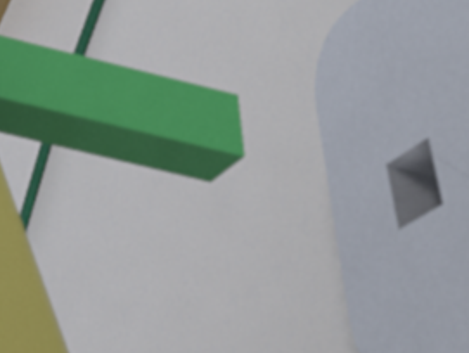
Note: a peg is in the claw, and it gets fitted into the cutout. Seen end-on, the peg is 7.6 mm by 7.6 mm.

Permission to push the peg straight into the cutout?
Yes. It's lined up and straight, so guide it straight in.
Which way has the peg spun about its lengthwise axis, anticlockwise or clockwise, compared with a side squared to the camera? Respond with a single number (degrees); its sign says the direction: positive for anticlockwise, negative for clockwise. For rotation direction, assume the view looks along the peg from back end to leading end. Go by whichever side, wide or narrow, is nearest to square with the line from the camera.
31
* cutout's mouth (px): [413, 183]
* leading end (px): [224, 138]
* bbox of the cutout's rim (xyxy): [386, 137, 443, 229]
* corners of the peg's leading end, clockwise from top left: [205, 122], [238, 94], [245, 156], [210, 182]
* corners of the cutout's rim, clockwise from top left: [386, 164], [428, 137], [443, 204], [398, 229]
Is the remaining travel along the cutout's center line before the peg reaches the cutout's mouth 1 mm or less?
no
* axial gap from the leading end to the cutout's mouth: 25 mm
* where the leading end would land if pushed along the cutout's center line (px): [413, 184]
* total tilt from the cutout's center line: 0°
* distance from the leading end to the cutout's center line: 0 mm
